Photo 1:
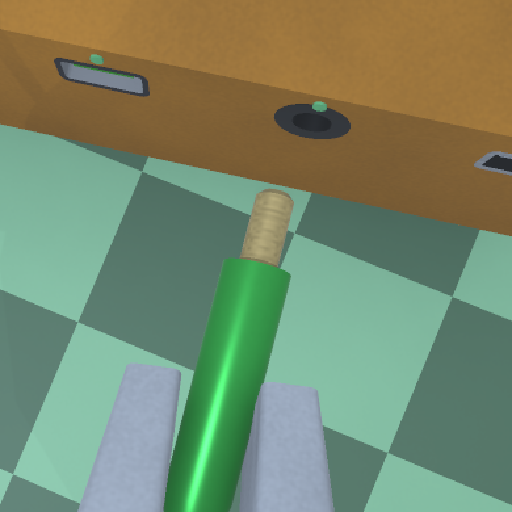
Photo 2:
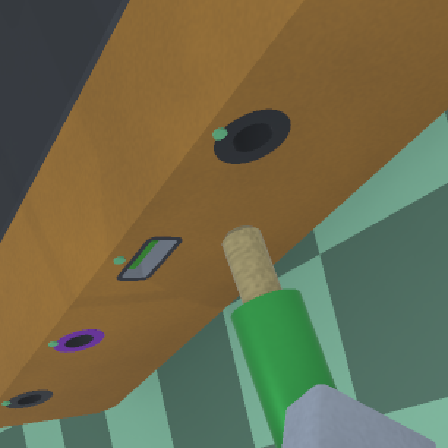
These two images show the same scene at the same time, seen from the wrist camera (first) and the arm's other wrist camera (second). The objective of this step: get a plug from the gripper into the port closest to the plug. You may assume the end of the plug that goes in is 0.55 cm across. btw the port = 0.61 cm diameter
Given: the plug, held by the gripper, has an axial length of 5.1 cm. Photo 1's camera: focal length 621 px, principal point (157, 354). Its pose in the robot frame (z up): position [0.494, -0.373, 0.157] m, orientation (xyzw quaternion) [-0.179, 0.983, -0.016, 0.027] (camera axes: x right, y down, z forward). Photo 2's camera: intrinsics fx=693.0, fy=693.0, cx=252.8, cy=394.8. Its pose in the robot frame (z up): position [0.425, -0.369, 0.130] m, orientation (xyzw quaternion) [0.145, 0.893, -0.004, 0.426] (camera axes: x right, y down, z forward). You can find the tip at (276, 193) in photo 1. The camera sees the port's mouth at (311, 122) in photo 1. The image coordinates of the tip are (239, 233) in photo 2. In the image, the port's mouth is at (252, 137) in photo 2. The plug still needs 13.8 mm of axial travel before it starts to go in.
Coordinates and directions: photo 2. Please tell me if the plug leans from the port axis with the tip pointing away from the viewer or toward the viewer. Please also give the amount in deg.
1° toward
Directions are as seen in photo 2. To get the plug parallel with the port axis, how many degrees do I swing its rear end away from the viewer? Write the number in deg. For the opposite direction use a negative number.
-1
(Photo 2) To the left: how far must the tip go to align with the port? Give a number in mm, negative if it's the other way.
-6.4
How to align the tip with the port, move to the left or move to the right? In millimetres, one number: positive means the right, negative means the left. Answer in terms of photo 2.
6.4
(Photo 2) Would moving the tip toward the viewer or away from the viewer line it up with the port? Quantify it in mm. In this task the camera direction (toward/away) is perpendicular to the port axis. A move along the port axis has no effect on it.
2.2 mm away
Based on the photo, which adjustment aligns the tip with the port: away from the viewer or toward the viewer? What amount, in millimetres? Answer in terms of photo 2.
2.2 mm away
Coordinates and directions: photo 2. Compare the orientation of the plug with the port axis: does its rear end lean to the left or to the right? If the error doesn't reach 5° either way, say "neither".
neither
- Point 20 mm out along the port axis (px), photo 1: (281, 250)
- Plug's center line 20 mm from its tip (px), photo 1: (240, 330)
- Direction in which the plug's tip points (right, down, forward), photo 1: [0.25, -0.97, 0.02]
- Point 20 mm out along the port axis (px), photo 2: (301, 261)
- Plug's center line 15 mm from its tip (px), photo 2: (276, 334)
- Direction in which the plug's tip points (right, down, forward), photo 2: [-0.32, -0.92, 0.20]
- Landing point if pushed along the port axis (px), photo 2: (207, 147)
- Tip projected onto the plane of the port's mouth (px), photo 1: (298, 100)
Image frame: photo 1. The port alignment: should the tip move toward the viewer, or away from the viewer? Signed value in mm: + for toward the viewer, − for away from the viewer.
-6.2
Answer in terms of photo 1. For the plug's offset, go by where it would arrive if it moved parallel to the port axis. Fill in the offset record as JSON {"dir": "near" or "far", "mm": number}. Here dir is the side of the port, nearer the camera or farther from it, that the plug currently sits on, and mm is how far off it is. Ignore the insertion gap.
{"dir": "near", "mm": 6.2}
